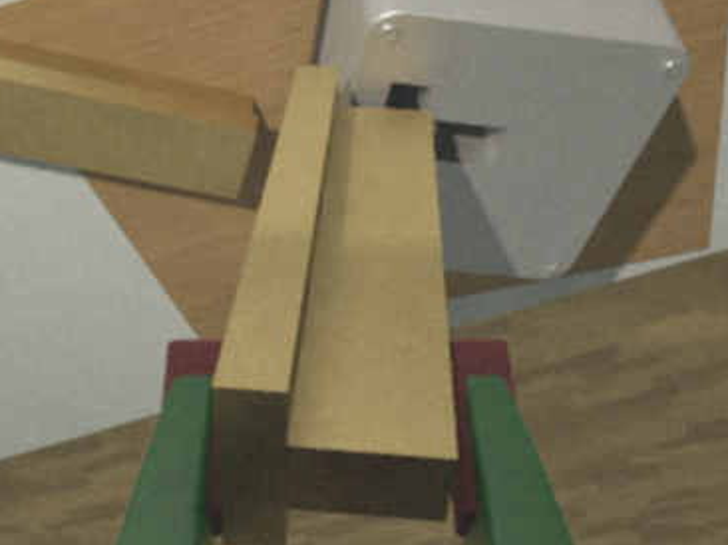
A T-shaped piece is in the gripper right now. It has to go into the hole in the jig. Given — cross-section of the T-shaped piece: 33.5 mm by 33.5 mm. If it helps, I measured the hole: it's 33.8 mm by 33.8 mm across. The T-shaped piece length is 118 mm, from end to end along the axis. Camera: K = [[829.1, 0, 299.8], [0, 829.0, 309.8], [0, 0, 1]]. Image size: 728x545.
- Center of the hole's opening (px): (438, 141)
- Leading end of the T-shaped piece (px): (362, 132)
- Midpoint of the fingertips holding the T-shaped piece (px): (336, 356)
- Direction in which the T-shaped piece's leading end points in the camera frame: [0.09, -0.60, 0.80]
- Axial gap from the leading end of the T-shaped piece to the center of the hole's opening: 6.1 mm
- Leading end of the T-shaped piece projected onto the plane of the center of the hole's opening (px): (361, 116)

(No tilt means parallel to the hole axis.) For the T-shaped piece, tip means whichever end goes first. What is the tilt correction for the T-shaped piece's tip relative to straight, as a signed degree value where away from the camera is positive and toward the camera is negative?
-16°

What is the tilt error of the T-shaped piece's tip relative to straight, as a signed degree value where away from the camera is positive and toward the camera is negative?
+16°

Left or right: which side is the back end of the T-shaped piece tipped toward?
Left

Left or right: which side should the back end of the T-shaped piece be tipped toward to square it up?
Right

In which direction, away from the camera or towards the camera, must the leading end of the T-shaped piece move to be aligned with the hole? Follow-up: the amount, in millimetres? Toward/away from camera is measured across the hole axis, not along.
Away, 11.9 mm

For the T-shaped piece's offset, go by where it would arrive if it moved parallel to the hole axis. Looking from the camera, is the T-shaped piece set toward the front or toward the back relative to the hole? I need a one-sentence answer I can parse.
It is set toward the front.

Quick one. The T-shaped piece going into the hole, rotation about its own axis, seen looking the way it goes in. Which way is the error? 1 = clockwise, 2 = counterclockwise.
2

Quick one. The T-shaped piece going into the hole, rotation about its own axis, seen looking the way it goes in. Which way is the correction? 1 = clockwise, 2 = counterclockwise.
1
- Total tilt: 16 degrees
